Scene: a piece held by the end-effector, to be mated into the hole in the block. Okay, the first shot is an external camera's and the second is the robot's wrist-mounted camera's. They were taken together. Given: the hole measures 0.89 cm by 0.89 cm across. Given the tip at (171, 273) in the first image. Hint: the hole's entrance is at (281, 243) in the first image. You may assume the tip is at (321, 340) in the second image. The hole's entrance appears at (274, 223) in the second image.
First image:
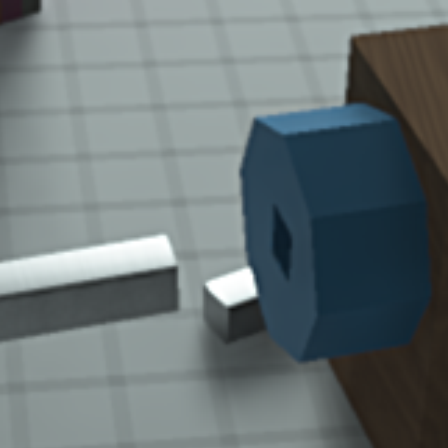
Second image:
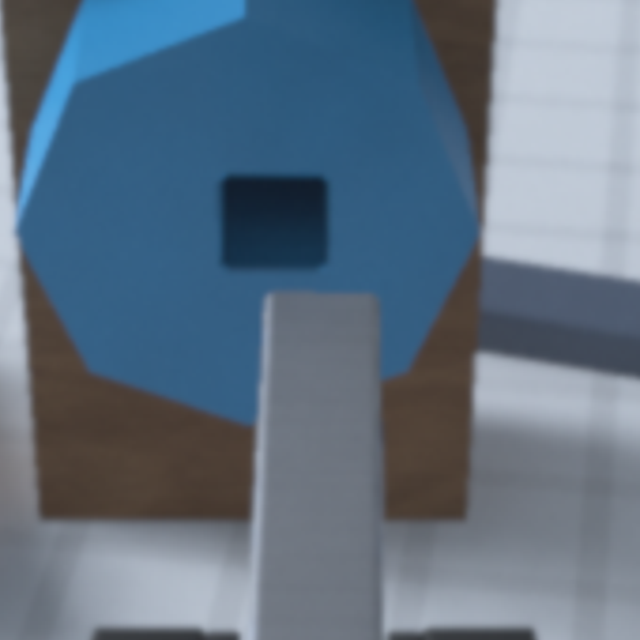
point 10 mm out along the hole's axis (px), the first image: (218, 252)
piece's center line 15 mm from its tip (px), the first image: (72, 290)
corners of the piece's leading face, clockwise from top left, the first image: (164, 233), (178, 267), (179, 313), (165, 278)
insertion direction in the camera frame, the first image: [0.94, -0.14, 0.31]
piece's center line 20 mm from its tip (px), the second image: (318, 503)
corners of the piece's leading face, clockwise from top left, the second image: (265, 292), (379, 293), (376, 386), (265, 385)
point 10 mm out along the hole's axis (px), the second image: (273, 286)
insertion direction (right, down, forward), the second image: [0.00, -0.60, 0.80]
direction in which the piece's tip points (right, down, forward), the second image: [0.02, -0.63, 0.78]
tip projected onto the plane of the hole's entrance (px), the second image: (318, 219)
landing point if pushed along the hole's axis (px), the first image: (288, 255)
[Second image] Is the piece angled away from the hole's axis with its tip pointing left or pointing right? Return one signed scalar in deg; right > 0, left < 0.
1.4
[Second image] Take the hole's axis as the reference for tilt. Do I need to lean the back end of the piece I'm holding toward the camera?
Yes.
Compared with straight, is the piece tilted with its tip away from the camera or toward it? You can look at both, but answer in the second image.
It's tilted with its tip toward the camera.
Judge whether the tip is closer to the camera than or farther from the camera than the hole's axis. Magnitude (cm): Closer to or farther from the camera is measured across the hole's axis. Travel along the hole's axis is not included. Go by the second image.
0.03 cm closer
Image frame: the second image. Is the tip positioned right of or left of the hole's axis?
right
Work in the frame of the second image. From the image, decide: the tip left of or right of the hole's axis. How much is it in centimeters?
0.37 cm right
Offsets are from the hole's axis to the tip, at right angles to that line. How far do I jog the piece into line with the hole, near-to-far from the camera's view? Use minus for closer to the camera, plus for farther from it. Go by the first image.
+3.1 mm
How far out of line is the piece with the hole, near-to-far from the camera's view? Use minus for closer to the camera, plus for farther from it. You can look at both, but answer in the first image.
-3.1 mm
